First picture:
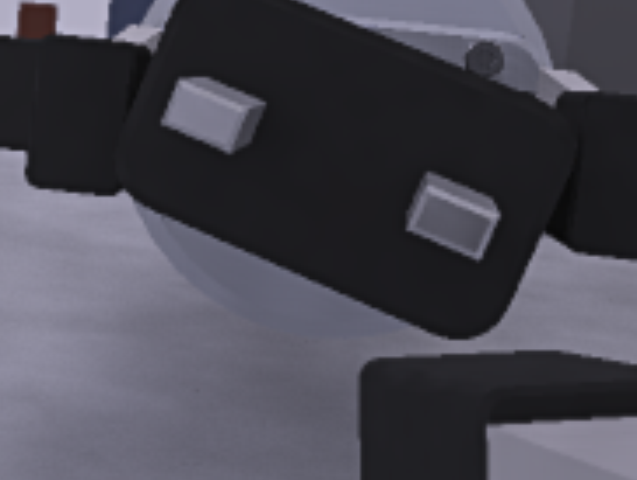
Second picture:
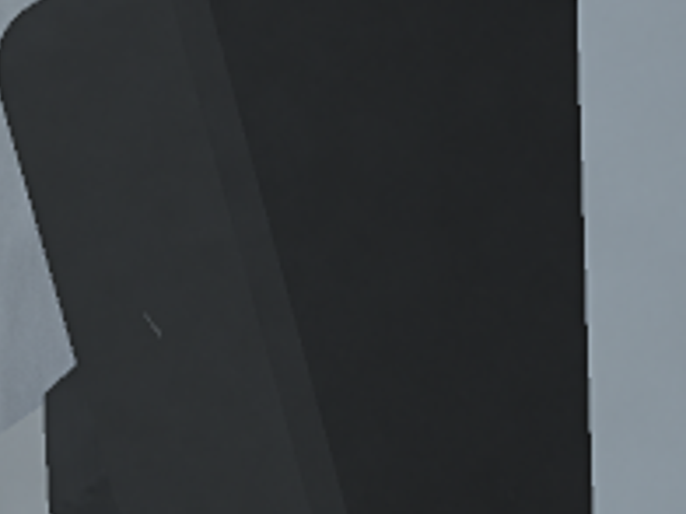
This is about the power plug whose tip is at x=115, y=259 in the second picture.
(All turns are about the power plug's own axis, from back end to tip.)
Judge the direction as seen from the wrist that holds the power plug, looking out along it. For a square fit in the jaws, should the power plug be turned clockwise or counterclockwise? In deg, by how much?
Clockwise, 16 degrees

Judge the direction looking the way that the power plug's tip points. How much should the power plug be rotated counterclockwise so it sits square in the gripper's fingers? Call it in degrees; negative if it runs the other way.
-16
